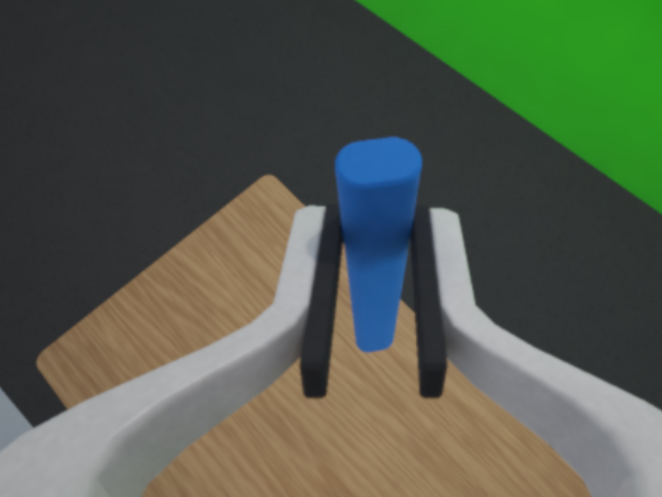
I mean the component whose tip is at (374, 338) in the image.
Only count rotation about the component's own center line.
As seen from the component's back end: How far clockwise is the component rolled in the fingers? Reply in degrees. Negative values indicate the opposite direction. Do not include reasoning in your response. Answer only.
-11

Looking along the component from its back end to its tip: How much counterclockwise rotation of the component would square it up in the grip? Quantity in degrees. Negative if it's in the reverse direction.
-11

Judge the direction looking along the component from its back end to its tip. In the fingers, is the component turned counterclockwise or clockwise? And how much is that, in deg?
counterclockwise, 11 deg

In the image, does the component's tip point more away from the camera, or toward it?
away
